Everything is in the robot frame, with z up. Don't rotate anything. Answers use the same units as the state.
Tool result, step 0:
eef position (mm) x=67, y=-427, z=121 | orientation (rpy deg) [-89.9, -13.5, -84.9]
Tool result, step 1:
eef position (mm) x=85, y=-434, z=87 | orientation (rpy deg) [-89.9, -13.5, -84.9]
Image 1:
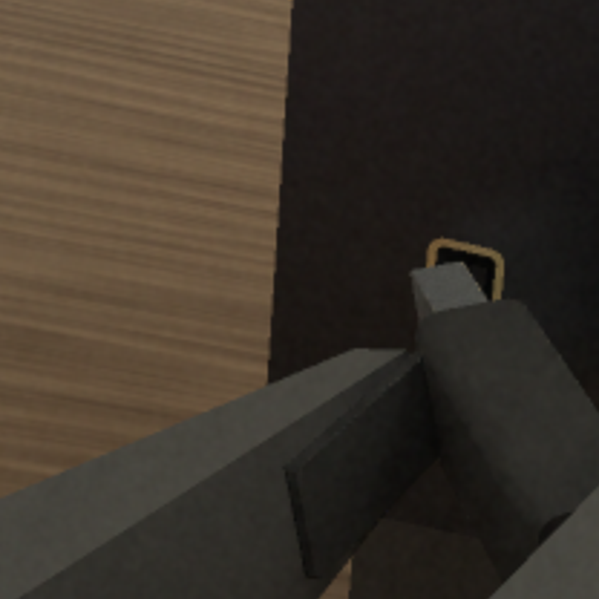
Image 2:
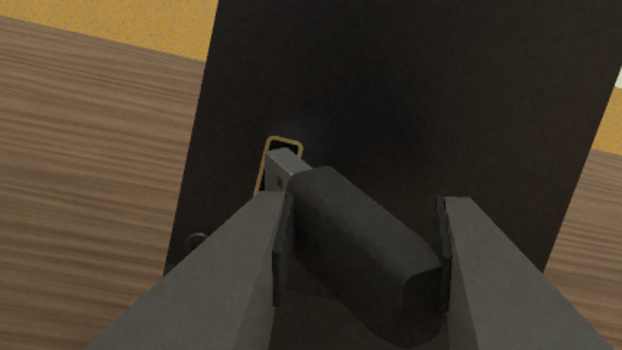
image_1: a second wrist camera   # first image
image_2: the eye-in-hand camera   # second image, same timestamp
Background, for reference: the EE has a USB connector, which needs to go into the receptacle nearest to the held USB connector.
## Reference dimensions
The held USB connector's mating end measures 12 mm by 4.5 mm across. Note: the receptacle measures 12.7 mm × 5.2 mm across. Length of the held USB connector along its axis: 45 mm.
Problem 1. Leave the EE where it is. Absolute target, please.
x=85, y=-434, z=87
